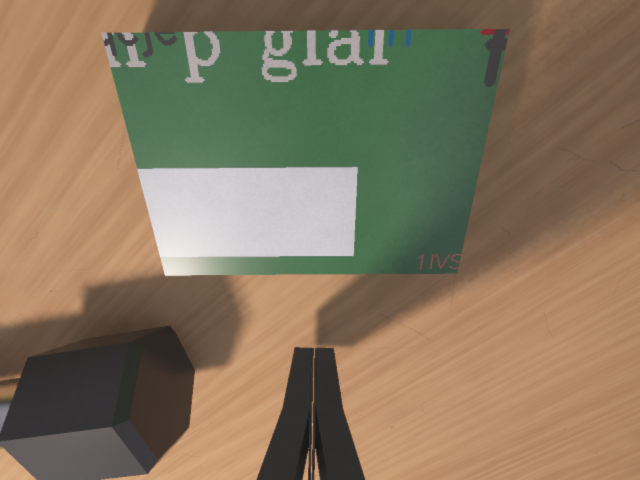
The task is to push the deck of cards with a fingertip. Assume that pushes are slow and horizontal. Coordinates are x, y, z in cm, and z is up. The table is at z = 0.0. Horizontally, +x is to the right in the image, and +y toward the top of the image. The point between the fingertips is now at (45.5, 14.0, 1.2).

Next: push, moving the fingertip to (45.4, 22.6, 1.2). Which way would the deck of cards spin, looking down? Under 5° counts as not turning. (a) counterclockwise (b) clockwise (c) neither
c
